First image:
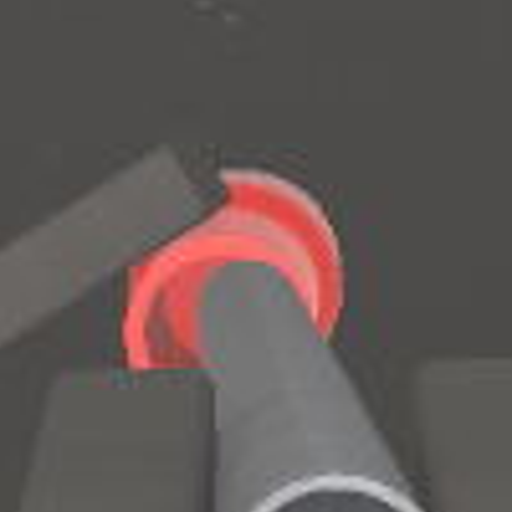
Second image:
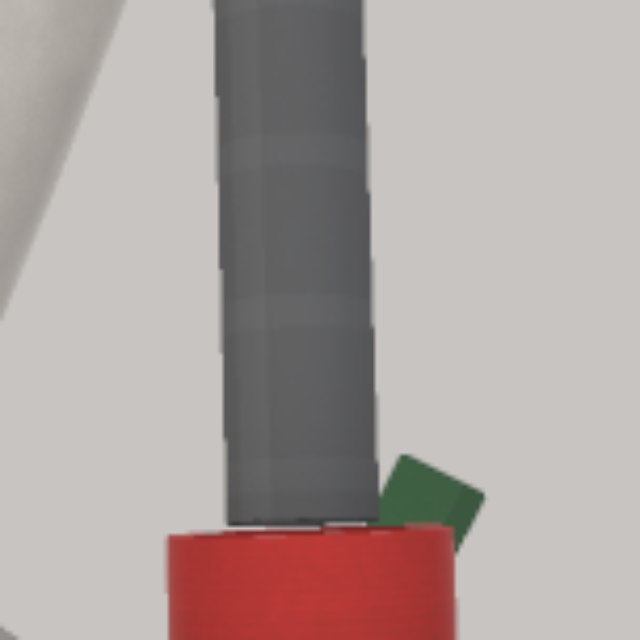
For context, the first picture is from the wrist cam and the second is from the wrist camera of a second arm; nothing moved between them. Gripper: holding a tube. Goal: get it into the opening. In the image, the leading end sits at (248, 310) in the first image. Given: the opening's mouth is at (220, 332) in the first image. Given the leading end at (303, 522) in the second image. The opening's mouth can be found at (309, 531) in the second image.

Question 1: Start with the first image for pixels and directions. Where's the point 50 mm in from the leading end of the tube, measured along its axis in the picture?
(267, 370)
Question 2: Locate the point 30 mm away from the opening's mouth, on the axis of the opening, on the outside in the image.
(206, 378)
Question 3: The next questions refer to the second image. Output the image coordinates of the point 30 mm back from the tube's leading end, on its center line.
(290, 89)
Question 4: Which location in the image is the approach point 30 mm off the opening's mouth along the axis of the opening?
(293, 79)
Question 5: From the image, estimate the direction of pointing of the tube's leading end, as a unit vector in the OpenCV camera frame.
[0.03, 1.00, -0.09]
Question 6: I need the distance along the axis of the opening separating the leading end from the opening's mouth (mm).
0.5 mm
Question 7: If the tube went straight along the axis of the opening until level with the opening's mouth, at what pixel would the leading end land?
(303, 530)
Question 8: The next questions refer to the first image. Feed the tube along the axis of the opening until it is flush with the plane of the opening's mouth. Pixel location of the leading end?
(248, 310)
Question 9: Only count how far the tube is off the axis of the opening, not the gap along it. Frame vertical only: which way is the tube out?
Toward the top
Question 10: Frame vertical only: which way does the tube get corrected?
Toward the bottom
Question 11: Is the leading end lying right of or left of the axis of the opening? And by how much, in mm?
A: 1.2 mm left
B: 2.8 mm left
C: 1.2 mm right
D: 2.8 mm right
D
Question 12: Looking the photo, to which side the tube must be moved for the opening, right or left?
Left
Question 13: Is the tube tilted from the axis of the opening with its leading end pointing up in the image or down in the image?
down
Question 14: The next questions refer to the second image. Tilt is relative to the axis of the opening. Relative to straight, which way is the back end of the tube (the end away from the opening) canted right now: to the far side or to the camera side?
Far side
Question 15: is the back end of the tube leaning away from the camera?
yes
